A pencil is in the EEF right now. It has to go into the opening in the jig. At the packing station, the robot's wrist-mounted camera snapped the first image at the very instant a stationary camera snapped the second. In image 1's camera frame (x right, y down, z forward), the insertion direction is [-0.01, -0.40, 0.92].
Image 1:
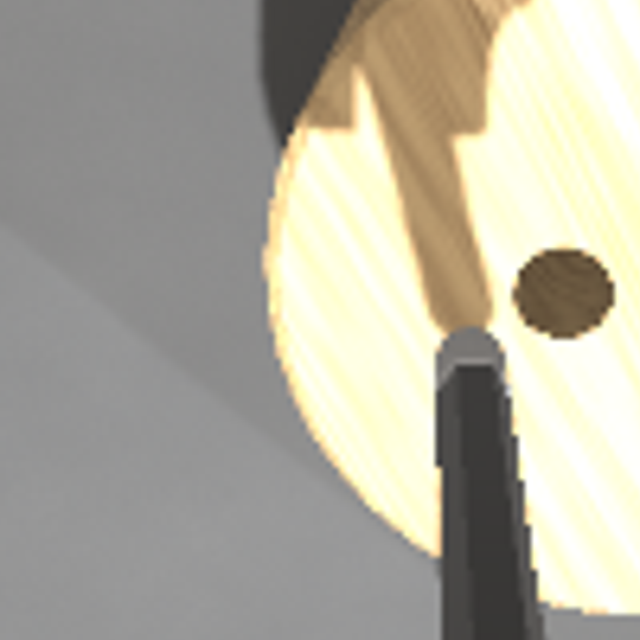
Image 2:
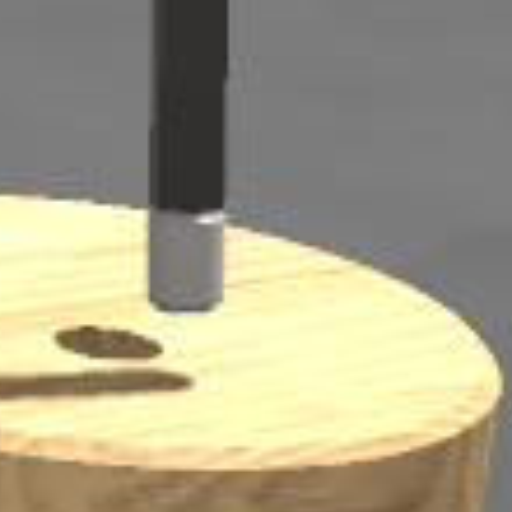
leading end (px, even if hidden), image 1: (469, 357)
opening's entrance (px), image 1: (563, 293)
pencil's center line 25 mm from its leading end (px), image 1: (478, 460)
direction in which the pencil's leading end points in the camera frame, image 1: [-0.10, -0.32, 0.94]
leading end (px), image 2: (184, 307)
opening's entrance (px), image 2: (107, 344)
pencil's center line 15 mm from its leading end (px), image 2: (187, 158)
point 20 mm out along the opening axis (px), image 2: (130, 153)
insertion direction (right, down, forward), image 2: [-0.11, 0.92, 0.38]
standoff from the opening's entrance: 7.2 mm
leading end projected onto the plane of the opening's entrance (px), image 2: (176, 376)
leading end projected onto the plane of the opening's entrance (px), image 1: (473, 327)

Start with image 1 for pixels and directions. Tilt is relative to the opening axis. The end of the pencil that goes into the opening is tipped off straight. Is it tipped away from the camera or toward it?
away

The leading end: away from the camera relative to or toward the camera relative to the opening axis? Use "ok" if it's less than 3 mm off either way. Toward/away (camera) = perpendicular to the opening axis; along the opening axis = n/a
away

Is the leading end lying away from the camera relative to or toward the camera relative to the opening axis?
away

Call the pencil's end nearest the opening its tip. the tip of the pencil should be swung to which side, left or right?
right
